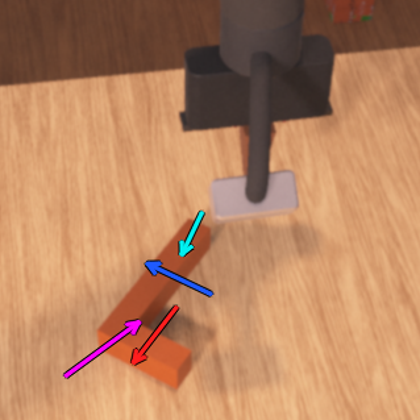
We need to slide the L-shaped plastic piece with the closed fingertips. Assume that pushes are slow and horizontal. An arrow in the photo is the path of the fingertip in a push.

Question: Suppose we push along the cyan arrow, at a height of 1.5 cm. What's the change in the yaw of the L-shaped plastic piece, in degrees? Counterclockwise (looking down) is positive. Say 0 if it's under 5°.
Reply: 0
